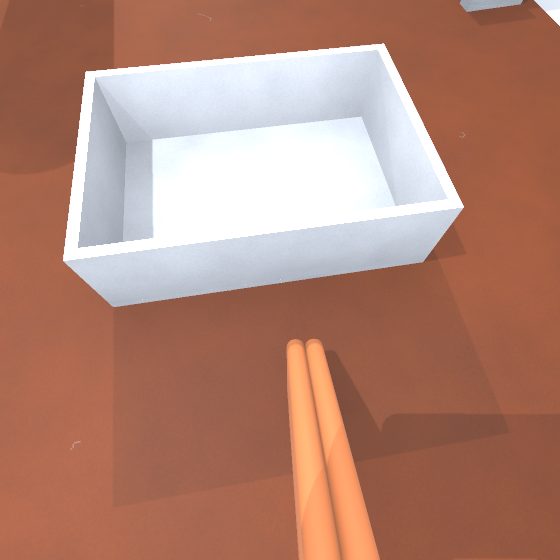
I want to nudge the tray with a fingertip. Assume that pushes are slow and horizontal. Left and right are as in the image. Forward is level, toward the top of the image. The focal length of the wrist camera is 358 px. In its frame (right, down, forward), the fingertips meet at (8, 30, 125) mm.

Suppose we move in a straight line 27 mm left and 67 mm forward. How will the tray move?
It slides, and turns clockwise by about 15° (seen from above).

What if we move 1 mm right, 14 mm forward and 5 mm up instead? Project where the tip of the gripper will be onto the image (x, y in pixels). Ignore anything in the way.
(305, 322)

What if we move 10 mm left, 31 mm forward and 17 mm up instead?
(275, 263)

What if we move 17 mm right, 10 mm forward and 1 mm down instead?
(350, 337)

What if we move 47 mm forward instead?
(300, 250)

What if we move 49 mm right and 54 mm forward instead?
(418, 234)
